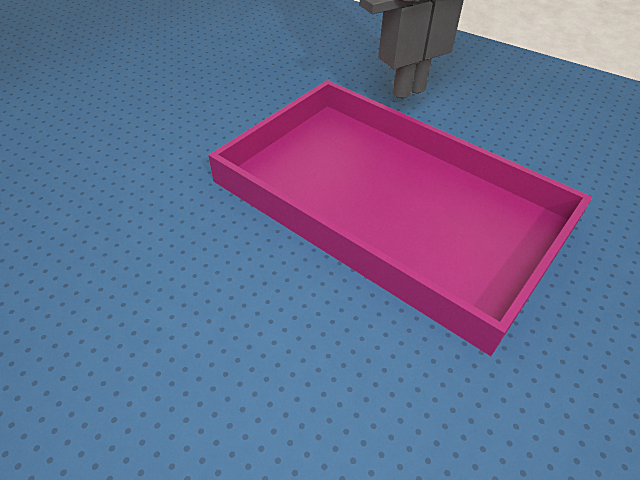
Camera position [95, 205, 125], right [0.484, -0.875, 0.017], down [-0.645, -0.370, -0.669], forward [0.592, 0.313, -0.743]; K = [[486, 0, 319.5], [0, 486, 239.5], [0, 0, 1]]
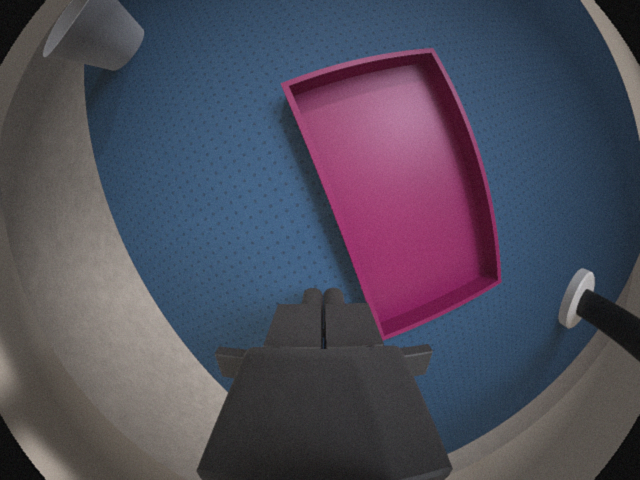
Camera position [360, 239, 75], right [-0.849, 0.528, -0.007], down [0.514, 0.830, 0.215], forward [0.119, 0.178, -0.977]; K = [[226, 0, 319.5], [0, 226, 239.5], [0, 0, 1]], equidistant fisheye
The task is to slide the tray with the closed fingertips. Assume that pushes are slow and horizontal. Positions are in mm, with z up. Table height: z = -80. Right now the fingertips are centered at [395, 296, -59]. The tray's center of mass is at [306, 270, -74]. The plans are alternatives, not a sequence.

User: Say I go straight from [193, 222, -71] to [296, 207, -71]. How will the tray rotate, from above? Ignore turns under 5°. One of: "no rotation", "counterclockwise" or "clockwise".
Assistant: counterclockwise

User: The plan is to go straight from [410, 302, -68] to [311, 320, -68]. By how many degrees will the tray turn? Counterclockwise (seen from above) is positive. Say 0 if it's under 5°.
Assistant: 30

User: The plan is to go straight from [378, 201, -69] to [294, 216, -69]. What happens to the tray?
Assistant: It slides, and turns clockwise by about 30° (seen from above).

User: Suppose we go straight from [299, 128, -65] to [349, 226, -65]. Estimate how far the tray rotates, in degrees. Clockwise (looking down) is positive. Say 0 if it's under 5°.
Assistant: -20

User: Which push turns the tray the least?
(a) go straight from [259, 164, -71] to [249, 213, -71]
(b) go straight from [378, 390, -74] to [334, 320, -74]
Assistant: (b)

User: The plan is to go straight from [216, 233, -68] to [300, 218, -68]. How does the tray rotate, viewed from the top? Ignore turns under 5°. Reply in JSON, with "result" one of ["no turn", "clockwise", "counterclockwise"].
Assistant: {"result": "counterclockwise"}

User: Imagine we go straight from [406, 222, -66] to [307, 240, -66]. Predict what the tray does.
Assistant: It slides, and turns clockwise by about 20° (seen from above).

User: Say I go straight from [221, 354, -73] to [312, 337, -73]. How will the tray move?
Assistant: It slides, and turns clockwise by about 25° (seen from above).

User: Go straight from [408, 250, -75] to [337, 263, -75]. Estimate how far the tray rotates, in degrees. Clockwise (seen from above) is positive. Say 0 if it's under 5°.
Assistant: 0

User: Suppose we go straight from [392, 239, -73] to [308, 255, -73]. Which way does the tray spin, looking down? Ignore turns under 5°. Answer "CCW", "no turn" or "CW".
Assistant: CW

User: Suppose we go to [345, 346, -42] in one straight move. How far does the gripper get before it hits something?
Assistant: All the way

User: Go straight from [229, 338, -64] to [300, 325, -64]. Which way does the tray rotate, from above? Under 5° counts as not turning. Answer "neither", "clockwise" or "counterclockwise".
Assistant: clockwise

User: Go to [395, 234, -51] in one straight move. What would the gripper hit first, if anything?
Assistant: Nothing

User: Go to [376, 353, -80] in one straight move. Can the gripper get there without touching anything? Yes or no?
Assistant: No

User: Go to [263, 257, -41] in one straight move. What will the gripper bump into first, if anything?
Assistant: Nothing
